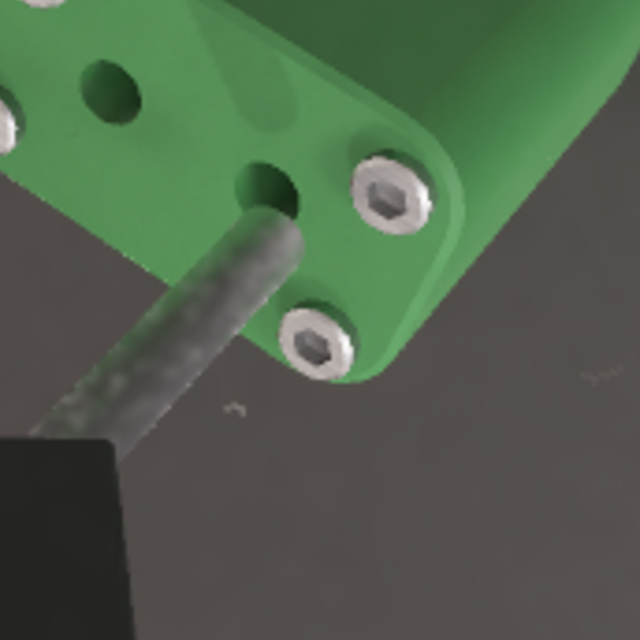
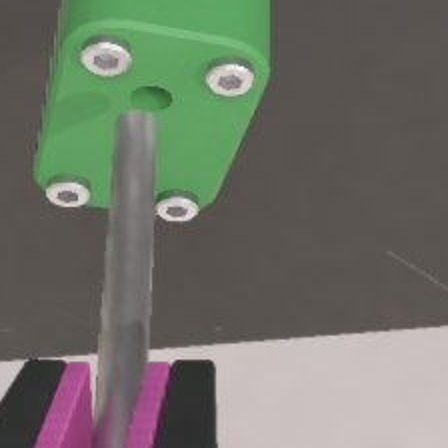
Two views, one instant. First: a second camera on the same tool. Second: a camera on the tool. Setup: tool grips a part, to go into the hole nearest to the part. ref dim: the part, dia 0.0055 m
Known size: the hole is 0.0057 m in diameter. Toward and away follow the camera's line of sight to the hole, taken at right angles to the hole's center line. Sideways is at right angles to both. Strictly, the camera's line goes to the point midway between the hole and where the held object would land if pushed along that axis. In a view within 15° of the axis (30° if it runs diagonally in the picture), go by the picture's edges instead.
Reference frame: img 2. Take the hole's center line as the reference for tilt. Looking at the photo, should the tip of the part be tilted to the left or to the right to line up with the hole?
To the right.
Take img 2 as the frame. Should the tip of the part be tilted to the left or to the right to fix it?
The tip should be tilted to the right.
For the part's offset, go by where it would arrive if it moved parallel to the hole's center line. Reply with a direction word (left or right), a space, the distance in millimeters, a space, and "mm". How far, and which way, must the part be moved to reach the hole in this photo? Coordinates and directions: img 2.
right 1.6 mm
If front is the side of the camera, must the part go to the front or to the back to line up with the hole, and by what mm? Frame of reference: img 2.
To the back, 3.5 mm.
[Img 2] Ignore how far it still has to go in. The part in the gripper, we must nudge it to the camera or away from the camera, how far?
Away from the camera, 3.5 mm.
